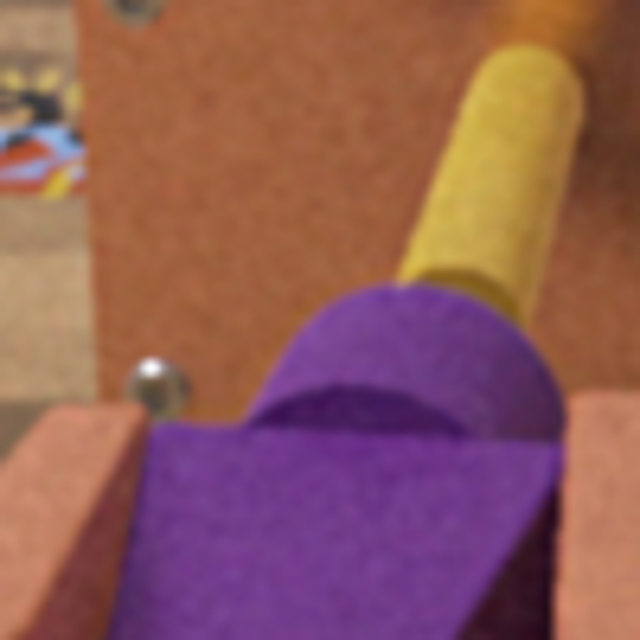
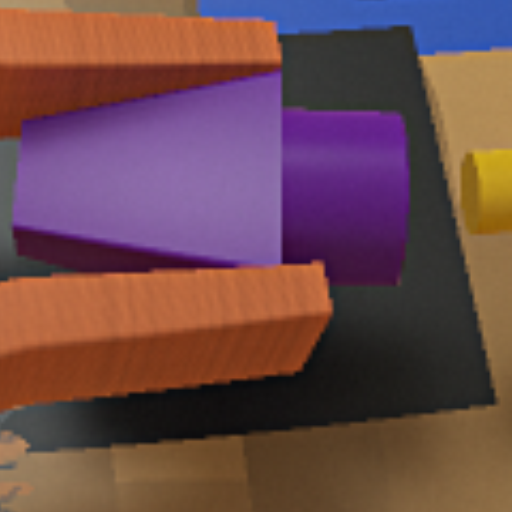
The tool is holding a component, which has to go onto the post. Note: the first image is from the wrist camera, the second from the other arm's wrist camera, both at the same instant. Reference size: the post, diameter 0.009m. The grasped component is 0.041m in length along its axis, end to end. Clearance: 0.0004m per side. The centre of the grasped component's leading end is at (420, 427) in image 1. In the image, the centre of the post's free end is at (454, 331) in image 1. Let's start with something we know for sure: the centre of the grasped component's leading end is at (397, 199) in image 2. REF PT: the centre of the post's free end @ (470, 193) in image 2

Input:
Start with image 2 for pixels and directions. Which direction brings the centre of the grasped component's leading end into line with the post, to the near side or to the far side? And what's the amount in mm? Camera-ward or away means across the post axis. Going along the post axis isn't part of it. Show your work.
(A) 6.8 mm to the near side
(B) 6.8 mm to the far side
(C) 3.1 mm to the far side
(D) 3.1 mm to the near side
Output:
Image 2: leading end at (397, 199), post at (470, 193)
Image 1: leading end at (420, 427), post at (454, 331)
Let g be the gap along the axis, d the offset away from image 2's camera, and s the offset downward in image 2
s ≈ 0.3 mm
In image 2 it looks 7.9 mm out along the axis: 0.97 g + 0.24 d = 7.9
In image 1 it looks 6.0 mm out along the axis: 0.43 g + 0.89 d + 0.14 s = 6.0
Solving: g = 7.4 mm, d = 3.1 mm
=> D
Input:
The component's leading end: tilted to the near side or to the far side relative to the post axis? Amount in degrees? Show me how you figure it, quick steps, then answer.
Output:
If it were straight, the component would be seen about 79° from end-on
It's seen about 83° from end-on
Its rear end leans 83 - 79 = 4° to the far side, so its leading end points to the near side
=> 4° to the near side
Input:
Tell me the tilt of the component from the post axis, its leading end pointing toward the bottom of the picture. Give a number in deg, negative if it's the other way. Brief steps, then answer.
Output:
Leading end at (397, 199)
30 mm back along its center line: (119, 191)
If it were straight, that would be at (119, 209)
The difference has a component of 18.2 px toward the top of the picture
At about 9.33 px/mm, that's 18.2 / 9.33 = 2.0 mm
Its rear end leans asin(2.0 / 30) = 4° that way, so its leading end points toward the bottom of the picture
=> 4
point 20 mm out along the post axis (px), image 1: (406, 483)
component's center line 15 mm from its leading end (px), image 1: (357, 558)
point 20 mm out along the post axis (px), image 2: (285, 201)
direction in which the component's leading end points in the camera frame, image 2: [1.00, 0.04, 0.07]
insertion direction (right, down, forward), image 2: [0.99, -0.02, 0.14]
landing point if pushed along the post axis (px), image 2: (463, 196)
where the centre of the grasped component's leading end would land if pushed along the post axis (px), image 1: (437, 374)
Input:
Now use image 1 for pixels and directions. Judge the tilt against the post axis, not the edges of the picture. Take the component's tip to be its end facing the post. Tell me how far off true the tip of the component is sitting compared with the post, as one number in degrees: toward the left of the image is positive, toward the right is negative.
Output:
-4°
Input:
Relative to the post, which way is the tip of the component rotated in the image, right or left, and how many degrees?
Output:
Right, 4 degrees
